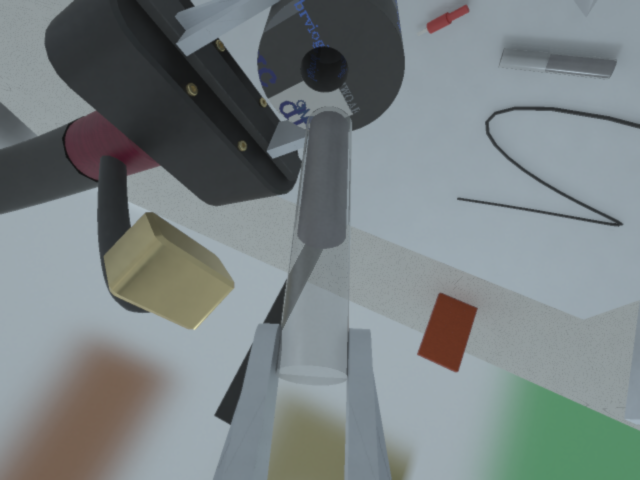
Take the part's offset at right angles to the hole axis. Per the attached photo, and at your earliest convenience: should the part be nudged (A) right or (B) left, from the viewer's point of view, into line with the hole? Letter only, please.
B
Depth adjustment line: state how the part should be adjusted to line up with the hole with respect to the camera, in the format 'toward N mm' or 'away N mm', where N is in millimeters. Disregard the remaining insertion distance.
toward 6 mm
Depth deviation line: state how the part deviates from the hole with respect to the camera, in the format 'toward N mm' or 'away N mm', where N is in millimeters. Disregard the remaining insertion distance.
away 6 mm
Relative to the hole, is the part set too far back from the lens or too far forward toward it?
Too far back from the lens, 6 mm.
